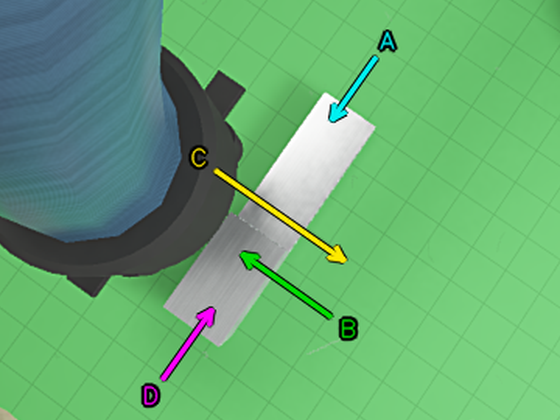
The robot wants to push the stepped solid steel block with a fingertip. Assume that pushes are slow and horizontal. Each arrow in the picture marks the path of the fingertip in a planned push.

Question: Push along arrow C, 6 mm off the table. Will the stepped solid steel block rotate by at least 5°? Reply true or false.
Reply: true
